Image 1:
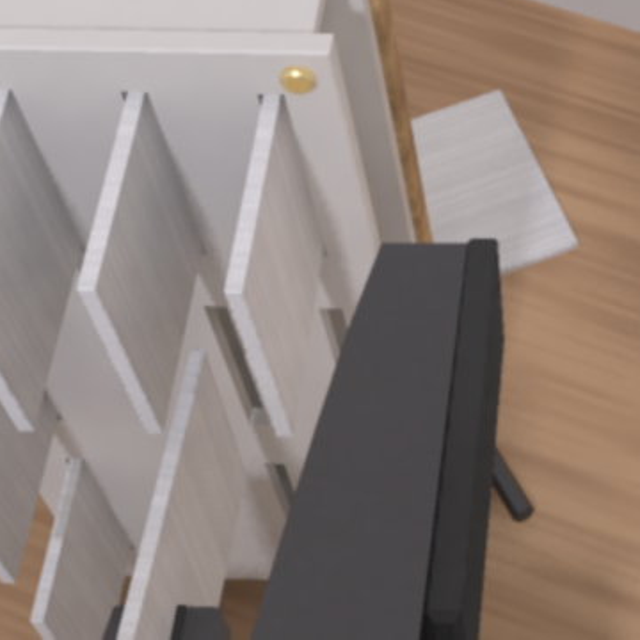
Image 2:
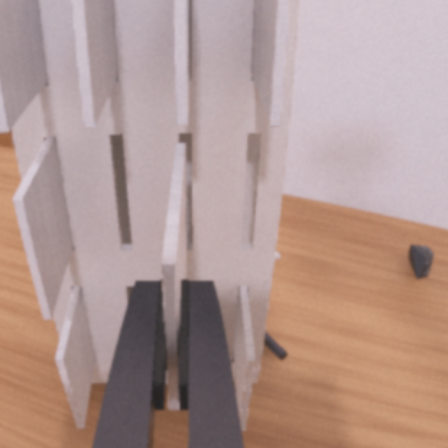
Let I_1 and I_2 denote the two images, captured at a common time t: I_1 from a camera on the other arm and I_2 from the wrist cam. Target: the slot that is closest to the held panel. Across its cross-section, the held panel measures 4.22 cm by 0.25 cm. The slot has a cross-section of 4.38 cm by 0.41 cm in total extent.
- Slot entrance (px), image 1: [238, 368]
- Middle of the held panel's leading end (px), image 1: [220, 414]
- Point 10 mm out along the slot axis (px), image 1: [229, 415]
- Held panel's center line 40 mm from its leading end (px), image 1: [172, 617]
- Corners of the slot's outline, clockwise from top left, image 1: [203, 306], [226, 306], [270, 425], [249, 424]
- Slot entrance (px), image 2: [185, 195]
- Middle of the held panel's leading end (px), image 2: [181, 208]
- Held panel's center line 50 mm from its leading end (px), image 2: [173, 322]
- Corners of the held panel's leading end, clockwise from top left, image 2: [176, 143], [185, 143], [186, 266], [178, 266]
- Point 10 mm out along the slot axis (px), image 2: [185, 212]
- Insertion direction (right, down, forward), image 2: [0.00, -0.62, 0.78]
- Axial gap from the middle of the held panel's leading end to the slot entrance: 11 mm
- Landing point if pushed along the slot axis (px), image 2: [182, 190]
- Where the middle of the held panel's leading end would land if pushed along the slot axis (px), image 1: [230, 363]
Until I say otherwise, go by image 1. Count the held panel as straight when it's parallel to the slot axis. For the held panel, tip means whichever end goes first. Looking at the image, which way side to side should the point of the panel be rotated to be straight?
Left
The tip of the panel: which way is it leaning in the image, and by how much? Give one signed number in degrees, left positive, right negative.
-2°
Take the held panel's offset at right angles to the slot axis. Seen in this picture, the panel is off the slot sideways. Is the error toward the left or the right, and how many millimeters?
Toward the left, 2 mm
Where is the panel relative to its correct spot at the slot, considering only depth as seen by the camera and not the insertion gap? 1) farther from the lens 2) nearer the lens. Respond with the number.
2
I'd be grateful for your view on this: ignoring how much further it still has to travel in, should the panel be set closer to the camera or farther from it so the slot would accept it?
farther
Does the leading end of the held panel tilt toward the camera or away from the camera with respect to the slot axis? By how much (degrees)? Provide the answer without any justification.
Away, 3 degrees
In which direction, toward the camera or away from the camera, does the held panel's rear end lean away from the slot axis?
Toward
